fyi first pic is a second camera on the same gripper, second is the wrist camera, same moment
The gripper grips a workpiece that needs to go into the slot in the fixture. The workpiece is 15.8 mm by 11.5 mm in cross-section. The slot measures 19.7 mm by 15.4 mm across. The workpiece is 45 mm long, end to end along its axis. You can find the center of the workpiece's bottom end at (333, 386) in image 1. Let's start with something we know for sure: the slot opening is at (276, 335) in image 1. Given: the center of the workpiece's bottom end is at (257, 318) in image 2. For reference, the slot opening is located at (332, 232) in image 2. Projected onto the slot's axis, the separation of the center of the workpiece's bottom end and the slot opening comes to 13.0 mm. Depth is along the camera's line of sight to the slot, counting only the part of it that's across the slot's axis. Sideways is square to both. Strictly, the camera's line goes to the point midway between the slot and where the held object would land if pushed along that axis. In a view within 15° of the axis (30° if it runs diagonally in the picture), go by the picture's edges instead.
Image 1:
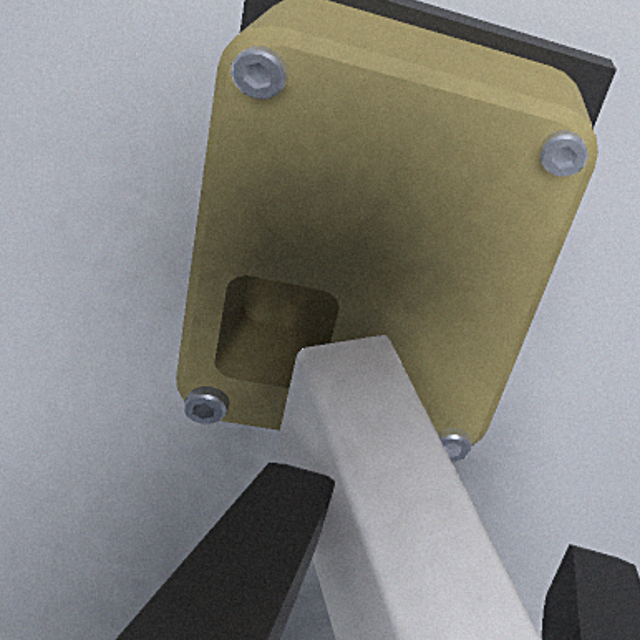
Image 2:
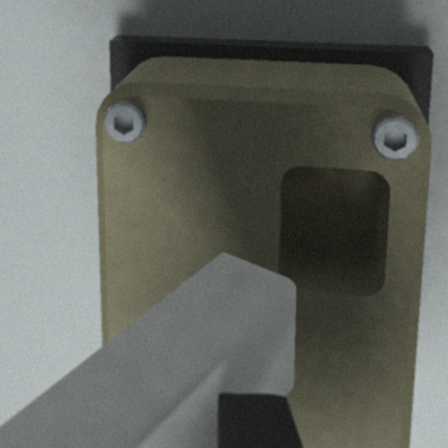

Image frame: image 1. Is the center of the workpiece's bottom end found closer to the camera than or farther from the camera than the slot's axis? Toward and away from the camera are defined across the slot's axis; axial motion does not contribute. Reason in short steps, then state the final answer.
Image 1: leading end at (333, 386), slot at (276, 335)
Image 2: leading end at (257, 318), slot at (332, 232)
Let g be the gap along the axis, d the offset away from image 1's camera, and s the offset to the right in image 1
s ≈ 9.3 mm
In image 1 it looks 3.8 mm out along the axis: 0.7 g + 0.71 d - 0.05 s = 3.8
In image 2 it looks 10.5 mm out along the axis: 0.47 g - 0.87 d - 0.16 s = 10.5
Solving: g = 13.0 mm, d = -6.8 mm
Answer: Closer
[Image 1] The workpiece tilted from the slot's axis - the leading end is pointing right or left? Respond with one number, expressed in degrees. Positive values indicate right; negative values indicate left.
-28
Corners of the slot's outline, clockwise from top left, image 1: (229, 271), (342, 294), (317, 393), (212, 375)
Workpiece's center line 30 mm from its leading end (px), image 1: (425, 622)
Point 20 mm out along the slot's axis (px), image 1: (226, 454)
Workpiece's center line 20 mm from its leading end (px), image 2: (155, 418)
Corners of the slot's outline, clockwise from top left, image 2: (281, 164), (391, 171), (383, 298), (277, 288)
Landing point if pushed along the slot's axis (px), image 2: (263, 263)
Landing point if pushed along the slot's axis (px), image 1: (352, 317)
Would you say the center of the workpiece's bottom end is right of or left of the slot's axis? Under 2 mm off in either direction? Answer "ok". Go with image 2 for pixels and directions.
Left
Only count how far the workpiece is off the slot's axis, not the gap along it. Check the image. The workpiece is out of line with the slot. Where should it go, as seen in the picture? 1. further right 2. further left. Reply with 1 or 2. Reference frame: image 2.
1
